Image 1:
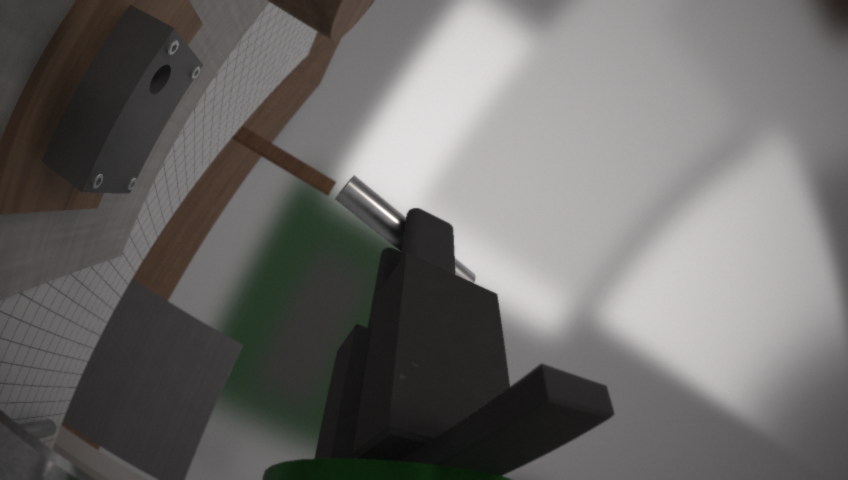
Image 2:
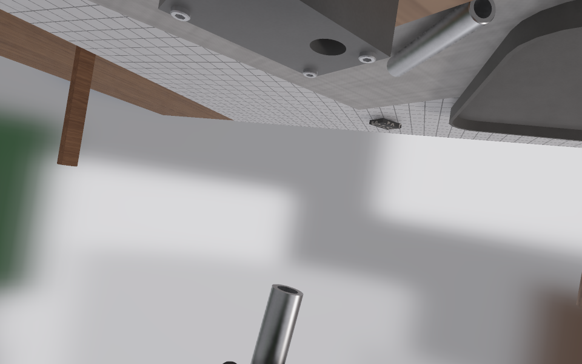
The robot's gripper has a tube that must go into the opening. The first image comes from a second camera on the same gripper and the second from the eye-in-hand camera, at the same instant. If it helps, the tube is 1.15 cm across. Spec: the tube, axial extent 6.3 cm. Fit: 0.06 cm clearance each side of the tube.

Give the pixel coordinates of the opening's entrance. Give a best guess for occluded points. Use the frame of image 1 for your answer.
[160, 79]
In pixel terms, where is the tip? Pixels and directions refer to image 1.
[344, 187]
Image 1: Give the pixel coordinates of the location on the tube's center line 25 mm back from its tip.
[395, 228]
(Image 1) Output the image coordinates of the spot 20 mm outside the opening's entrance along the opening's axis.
[198, 101]
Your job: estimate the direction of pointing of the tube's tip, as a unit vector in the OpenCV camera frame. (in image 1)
[-0.74, -0.60, -0.29]
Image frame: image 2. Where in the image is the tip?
[287, 289]
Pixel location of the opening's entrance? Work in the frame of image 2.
[327, 47]
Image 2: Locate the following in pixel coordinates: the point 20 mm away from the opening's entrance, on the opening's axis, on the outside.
[319, 104]
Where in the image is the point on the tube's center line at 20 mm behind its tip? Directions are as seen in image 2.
[272, 346]
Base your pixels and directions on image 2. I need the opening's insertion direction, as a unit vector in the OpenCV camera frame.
[0.15, -0.99, 0.02]
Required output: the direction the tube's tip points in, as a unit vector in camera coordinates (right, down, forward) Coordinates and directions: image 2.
[0.27, -0.96, 0.09]
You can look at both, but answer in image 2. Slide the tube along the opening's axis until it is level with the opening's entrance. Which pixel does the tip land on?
[324, 50]
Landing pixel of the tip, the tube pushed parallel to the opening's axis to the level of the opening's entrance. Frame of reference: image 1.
[164, 79]
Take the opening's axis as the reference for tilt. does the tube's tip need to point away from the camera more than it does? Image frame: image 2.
no
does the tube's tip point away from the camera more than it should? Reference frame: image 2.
yes
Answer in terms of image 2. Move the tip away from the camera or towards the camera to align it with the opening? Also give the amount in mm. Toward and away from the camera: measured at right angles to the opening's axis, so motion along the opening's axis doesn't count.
Towards, 2.8 mm
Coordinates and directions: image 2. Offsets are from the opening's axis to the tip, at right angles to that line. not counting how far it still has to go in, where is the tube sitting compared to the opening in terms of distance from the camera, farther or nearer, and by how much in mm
farther, 2.8 mm
